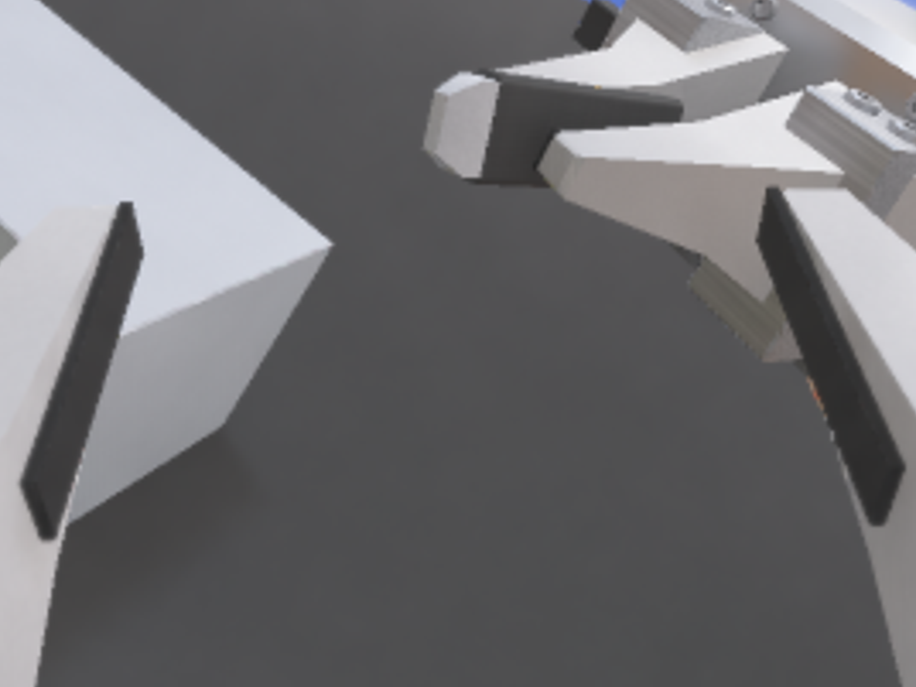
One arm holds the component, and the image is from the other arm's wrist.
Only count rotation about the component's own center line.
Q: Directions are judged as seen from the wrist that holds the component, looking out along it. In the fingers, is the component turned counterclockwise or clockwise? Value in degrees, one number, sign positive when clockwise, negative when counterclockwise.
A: +19

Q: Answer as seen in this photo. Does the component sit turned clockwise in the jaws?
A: No
